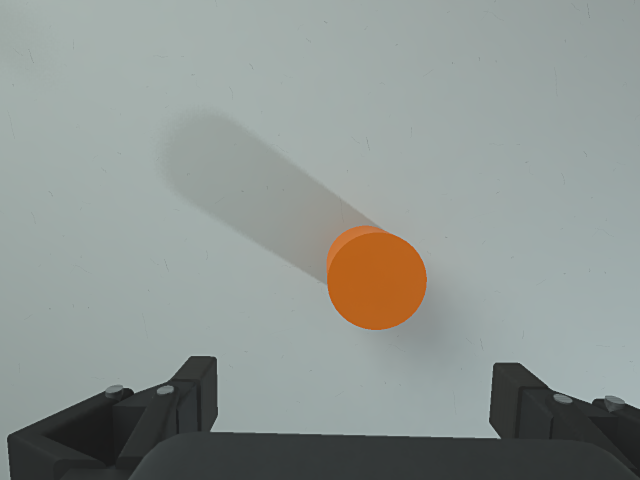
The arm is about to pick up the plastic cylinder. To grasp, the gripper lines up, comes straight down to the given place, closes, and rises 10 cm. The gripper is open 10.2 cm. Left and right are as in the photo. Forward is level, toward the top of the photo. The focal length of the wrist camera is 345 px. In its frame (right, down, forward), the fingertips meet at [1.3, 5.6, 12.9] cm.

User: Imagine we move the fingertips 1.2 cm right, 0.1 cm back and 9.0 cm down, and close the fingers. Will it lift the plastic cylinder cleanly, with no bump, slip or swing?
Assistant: No
